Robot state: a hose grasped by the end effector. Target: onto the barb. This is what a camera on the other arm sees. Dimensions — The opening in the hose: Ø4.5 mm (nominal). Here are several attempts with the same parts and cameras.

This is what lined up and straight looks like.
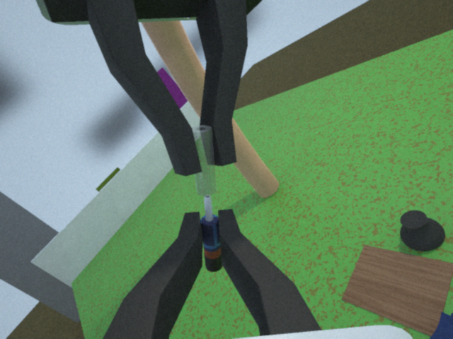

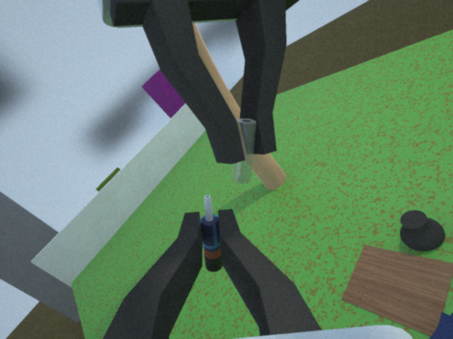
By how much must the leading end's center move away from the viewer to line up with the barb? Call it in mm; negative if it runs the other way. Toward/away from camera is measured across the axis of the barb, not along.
-12

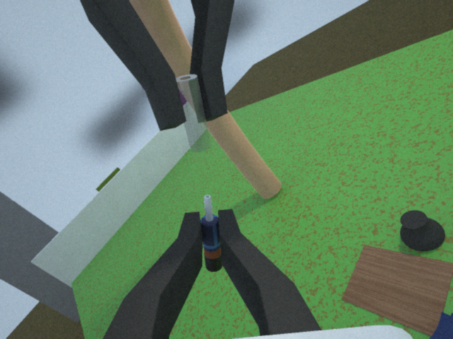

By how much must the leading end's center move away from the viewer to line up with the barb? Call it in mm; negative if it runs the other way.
-4
